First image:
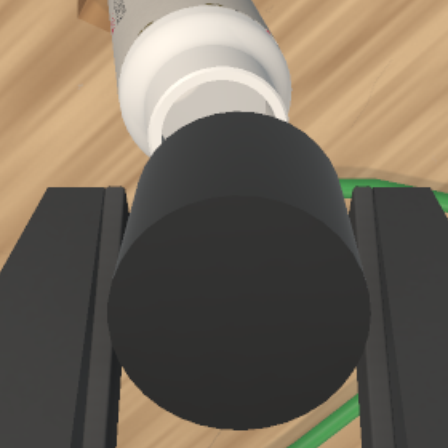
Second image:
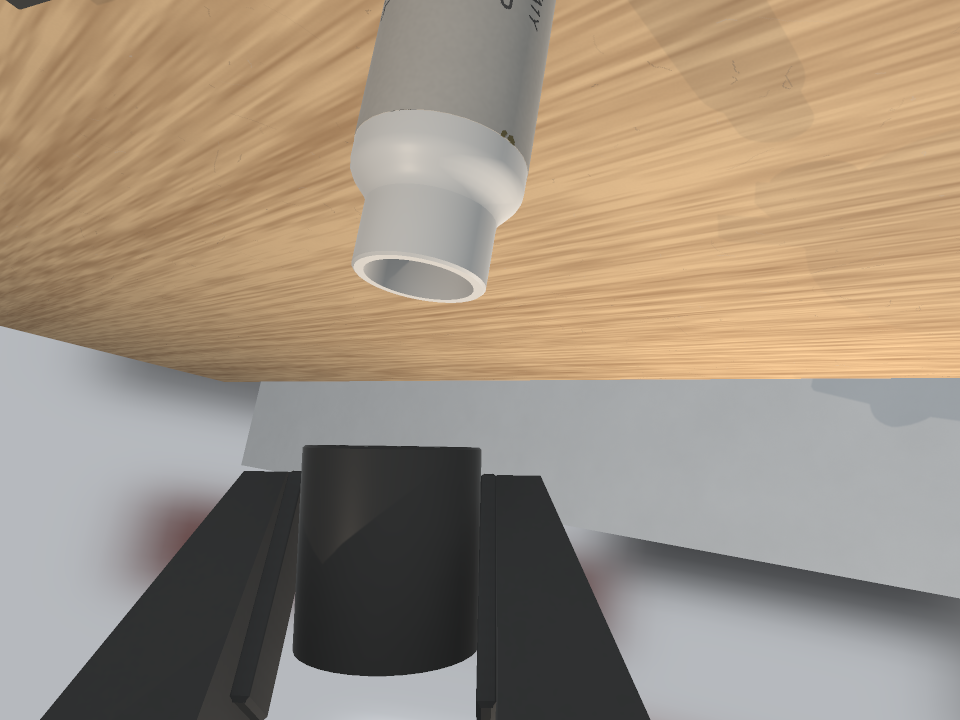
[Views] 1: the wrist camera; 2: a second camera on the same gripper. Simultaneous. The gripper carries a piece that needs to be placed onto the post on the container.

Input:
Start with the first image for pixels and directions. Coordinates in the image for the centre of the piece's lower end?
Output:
(239, 210)

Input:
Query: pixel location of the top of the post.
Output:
(219, 135)

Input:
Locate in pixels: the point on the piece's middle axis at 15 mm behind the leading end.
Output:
(239, 271)

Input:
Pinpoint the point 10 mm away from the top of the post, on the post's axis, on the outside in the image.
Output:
(230, 167)

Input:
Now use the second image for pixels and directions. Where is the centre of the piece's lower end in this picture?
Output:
(393, 446)

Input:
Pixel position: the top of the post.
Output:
(418, 280)

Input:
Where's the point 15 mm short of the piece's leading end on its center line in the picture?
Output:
(389, 567)

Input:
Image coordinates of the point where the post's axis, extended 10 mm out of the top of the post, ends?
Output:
(404, 352)

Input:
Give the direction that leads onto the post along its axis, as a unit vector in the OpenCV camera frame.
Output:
[0.16, -0.97, 0.20]

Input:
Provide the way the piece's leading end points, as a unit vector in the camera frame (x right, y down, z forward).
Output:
[0.02, -0.99, 0.13]

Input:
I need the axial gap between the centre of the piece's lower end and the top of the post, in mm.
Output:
22.1

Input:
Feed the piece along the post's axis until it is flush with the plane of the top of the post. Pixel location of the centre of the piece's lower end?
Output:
(424, 283)

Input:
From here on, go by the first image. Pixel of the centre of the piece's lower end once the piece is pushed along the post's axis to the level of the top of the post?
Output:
(213, 132)

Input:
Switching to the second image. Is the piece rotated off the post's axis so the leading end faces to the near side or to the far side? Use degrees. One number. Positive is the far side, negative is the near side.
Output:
-3.3

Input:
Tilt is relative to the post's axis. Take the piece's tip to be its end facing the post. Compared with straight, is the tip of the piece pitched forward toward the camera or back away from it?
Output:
The tip is pitched forward toward the camera.

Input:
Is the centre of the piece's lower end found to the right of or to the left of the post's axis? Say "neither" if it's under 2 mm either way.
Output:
neither

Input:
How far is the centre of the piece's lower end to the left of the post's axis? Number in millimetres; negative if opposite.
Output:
-0.8

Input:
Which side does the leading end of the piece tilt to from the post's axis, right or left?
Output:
Left

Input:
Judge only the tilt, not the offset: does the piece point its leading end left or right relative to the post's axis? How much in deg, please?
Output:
8.9° left
